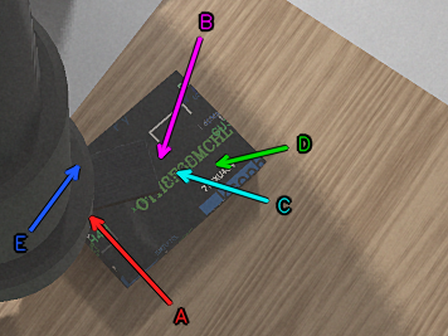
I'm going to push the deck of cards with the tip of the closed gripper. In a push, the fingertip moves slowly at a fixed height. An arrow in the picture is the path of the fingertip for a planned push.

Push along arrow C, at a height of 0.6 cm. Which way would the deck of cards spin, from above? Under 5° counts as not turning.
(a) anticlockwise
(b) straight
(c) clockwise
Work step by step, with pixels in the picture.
The push goes from (266, 200) to (179, 173).
In the picture, it goes mostly left.
The center of mass is at (151, 179).
The push's line passes above the center of mass.
Pushing left, above the center of mass, turns it counterclockwise.
Answer: a
